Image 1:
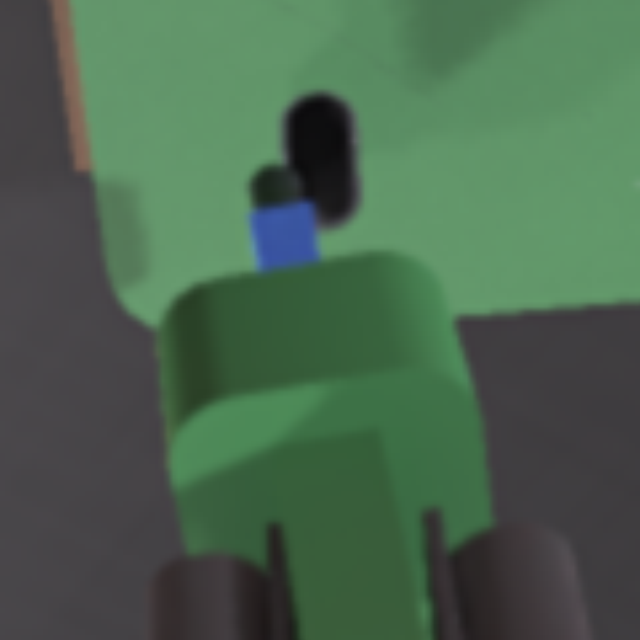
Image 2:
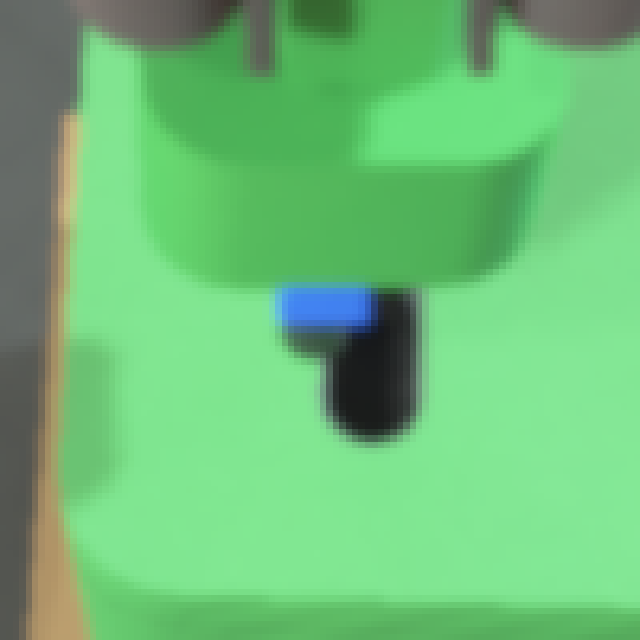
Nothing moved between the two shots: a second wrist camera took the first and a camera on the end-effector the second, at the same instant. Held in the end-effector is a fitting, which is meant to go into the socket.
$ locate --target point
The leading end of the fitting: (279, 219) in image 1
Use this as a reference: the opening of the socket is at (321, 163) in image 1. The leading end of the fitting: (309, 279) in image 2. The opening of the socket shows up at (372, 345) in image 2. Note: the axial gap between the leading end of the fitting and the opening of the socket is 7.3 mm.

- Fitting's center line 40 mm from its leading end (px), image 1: (357, 627)
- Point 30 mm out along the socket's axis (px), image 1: (354, 426)
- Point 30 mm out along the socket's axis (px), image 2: (384, 59)
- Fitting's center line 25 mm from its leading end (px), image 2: (338, 26)
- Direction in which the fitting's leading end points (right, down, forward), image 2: [-0.07, 0.39, 0.92]
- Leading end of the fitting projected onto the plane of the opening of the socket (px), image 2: (309, 339)
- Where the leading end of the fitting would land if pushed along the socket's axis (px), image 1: (274, 163)
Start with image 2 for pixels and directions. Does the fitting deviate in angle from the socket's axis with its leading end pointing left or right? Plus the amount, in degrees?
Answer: Left, 2.9 degrees
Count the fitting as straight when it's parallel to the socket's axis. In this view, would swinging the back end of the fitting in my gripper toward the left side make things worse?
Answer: No
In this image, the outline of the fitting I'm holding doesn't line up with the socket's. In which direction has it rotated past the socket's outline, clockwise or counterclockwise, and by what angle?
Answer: Counterclockwise, 3.9°.
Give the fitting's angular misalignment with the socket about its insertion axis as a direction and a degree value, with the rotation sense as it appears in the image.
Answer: anticlockwise 3.9 deg
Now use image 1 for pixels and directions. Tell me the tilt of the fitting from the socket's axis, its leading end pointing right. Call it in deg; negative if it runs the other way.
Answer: -2.9
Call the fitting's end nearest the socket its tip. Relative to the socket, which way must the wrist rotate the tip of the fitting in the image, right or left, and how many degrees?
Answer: Right, 2.9 degrees
